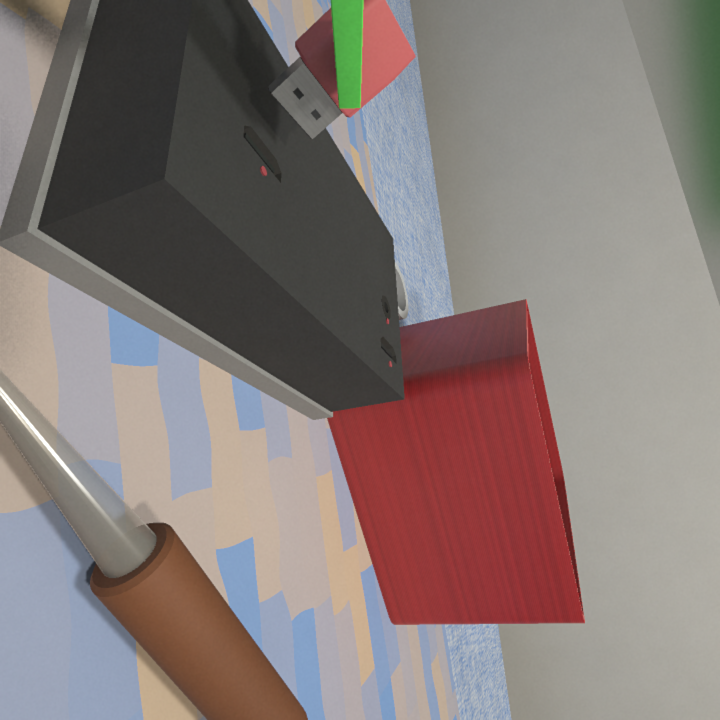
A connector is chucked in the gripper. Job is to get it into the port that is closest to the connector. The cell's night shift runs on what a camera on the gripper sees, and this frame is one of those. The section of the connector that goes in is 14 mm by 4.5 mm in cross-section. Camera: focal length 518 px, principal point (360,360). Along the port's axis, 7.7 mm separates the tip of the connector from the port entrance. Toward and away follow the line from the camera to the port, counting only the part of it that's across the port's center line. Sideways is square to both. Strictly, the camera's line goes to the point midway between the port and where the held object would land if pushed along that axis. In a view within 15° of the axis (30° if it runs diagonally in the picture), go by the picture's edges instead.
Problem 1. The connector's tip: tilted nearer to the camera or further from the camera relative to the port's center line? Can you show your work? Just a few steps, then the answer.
If it were straight, the connector would be seen about 70° from end-on
It's seen about 82° from end-on
Its back end leans 82 - 70 = 12° further from the camera, so its tip points nearer to the camera
So: Nearer
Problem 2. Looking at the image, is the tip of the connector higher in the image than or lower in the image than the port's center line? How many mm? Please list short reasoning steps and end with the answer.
Tip at (289,112), port at (263,152)
Gap along the axis ≈ 7.7 mm
Pushed straight in, it lands at (258,124)
Its miss has a component of 27.4 px toward the top of the picture
Scale that way ≈ 5.06 px/mm
Offset = 27.4 / 5.06 = 5.4 mm
So: 5.4 mm higher
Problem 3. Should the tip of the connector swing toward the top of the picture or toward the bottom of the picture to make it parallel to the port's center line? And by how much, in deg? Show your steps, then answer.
Tip at (289,112)
20 mm back along its center line: (363,45)
If it were straight, that would be at (376,77)
The difference has a component of 35.6 px toward the top of the picture
At about 5.65 px/mm, that's 35.6 / 5.65 = 6.3 mm
Its back end leans asin(6.3 / 20) = 18° that way, so its tip points toward the bottom of the picture
So: 18° up
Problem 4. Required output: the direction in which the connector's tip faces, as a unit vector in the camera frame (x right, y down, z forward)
[-0.79, 0.54, 0.29]
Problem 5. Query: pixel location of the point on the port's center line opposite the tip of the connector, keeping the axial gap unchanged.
(294,140)
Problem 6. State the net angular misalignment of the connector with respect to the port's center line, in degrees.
22
